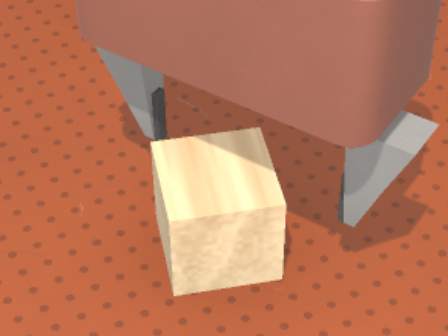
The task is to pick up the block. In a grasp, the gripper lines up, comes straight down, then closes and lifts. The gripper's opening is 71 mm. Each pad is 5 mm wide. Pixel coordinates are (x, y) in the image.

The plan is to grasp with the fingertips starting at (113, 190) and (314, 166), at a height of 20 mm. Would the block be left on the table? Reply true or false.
false
